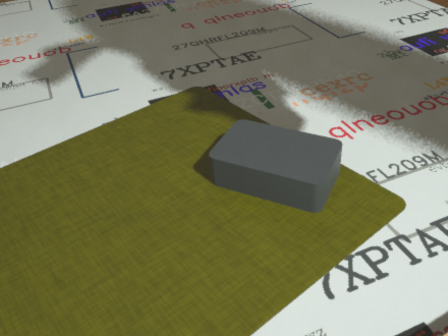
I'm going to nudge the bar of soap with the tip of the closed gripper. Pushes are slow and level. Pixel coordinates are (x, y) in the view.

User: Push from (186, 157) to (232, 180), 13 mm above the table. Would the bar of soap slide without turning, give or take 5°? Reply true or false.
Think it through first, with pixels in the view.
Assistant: In the view, it goes mostly right.
The center of mass is at (275, 162).
The push's line passes below the center of mass.
Pushing right, below the center of mass, turns it counterclockwise.
Answer: false
